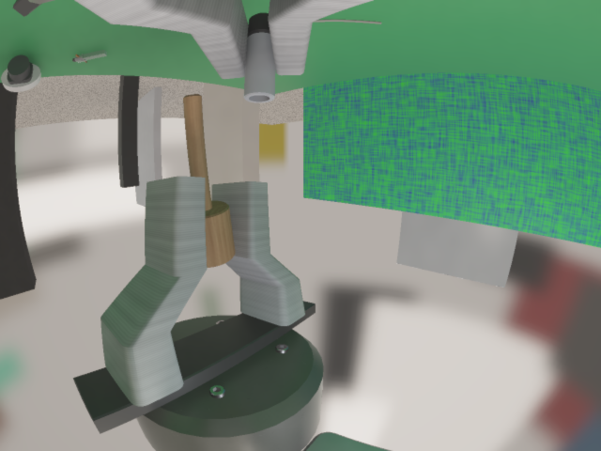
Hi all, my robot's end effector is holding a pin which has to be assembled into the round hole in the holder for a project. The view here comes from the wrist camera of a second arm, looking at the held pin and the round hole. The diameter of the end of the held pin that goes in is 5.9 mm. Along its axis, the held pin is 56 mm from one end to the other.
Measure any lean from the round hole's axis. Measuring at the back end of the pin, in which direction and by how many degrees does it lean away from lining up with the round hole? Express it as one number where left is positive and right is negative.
-5°
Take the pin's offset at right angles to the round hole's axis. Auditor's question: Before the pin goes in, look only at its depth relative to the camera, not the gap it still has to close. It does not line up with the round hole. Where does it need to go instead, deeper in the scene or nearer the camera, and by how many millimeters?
Deeper in the scene, 5 mm
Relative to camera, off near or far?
Near
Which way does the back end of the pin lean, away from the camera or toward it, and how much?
Away from the camera, 14 degrees.
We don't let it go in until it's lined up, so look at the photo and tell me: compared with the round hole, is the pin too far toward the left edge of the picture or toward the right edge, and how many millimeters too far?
Toward the left edge, 22 mm
